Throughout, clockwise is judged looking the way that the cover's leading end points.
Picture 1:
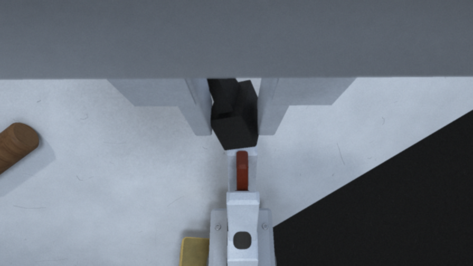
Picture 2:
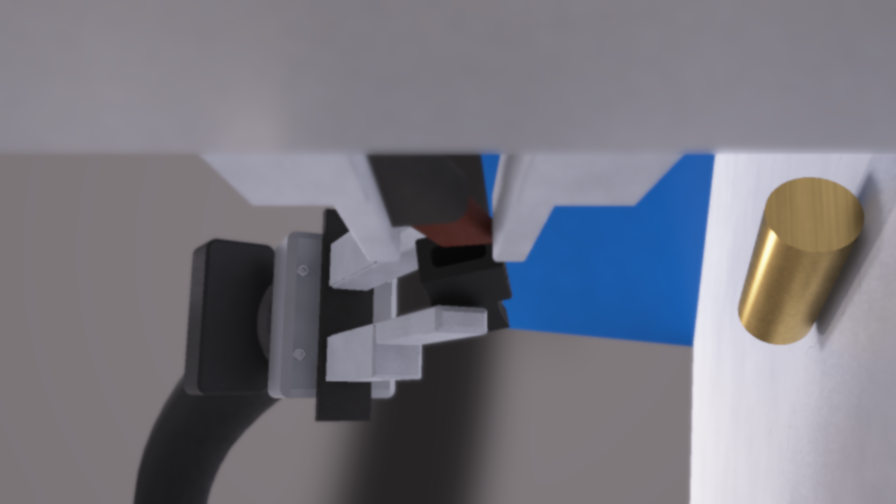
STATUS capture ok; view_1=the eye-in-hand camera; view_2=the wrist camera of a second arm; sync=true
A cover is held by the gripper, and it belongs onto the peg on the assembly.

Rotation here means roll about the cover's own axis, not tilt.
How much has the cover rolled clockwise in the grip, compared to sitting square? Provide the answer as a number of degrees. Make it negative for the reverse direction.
11.7
